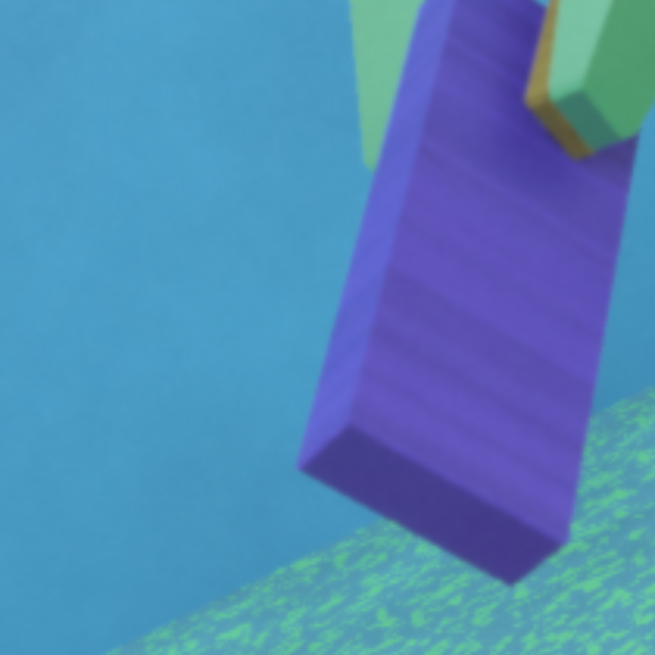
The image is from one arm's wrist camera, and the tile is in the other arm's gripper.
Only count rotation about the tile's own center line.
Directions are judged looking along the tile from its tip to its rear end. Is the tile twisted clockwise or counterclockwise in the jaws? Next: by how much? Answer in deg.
Counterclockwise, 20°

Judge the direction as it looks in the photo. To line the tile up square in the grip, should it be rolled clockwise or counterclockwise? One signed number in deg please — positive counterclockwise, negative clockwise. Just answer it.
-20

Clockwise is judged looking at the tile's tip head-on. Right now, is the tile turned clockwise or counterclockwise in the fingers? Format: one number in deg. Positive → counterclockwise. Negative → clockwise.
20
